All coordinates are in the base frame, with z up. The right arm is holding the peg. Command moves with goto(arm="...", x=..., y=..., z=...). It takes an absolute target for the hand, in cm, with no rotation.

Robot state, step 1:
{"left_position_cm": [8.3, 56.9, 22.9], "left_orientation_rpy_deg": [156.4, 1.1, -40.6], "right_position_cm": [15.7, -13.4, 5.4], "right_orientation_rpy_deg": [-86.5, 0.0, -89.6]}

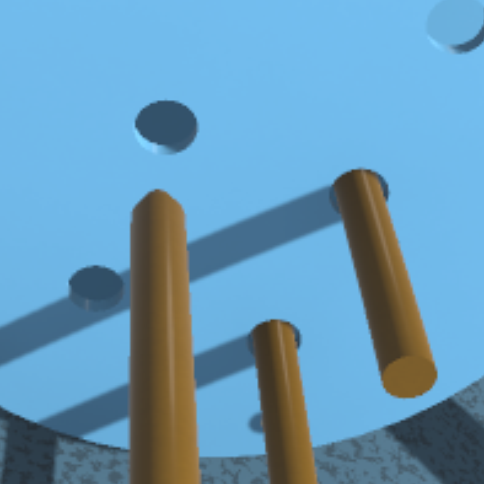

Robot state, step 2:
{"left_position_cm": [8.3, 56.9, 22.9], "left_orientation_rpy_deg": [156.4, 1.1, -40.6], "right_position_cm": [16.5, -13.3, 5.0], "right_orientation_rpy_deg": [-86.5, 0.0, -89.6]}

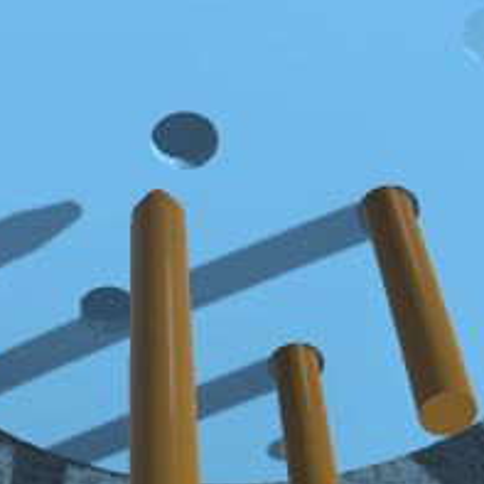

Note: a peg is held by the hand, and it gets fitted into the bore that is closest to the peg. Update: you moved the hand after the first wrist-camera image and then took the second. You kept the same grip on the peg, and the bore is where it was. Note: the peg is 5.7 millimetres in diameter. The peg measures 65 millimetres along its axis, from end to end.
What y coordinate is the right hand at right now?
-13.3

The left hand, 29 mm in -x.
goto(arm="left", x=5.4, y=56.9, z=22.9)
